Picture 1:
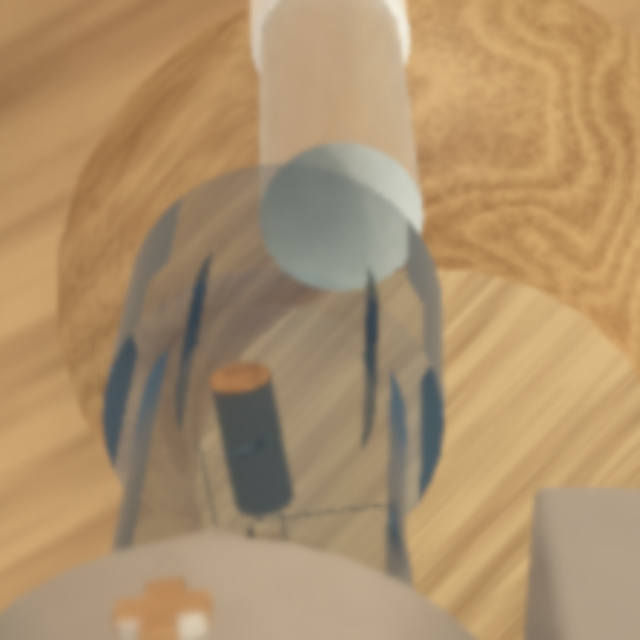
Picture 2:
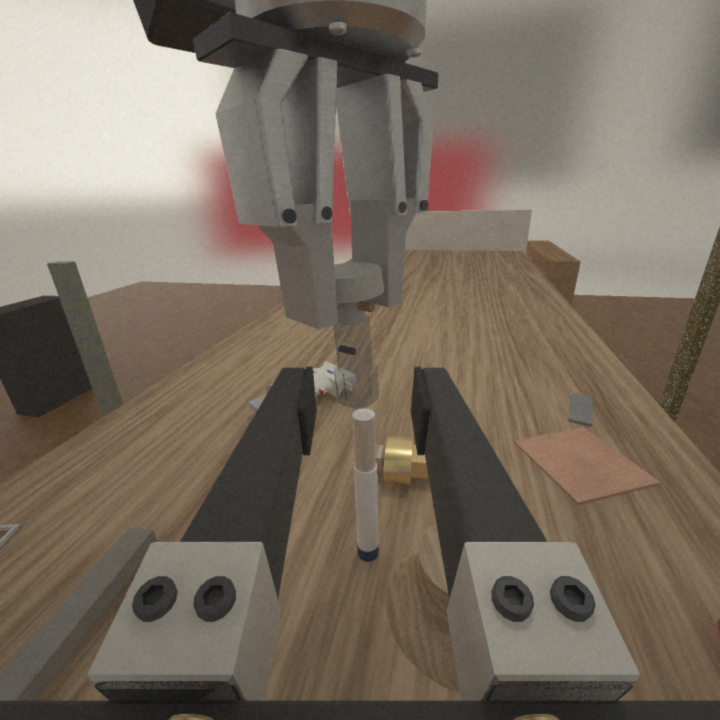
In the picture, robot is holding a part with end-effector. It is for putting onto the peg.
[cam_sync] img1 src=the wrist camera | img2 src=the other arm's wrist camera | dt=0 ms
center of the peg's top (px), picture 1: [341, 217]
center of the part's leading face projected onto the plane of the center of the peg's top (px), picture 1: [283, 224]
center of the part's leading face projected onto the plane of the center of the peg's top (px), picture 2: [358, 418]
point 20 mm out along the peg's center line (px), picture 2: [362, 380]
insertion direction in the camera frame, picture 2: [0.03, 0.91, 0.41]
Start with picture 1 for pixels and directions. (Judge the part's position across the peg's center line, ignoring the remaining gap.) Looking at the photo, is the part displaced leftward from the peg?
Yes
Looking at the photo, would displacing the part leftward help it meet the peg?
No
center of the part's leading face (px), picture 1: [285, 306]
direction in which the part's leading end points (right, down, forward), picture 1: [0.04, -0.39, 0.92]
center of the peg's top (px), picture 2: [363, 414]
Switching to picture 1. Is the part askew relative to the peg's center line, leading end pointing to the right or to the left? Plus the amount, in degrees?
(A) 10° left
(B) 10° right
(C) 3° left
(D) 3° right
D
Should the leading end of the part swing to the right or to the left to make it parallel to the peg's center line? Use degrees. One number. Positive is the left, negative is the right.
3
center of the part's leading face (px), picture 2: [358, 396]
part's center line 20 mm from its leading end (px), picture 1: [269, 458]
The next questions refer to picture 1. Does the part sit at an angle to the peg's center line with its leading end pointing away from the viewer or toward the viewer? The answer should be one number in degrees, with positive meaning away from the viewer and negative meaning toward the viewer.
0
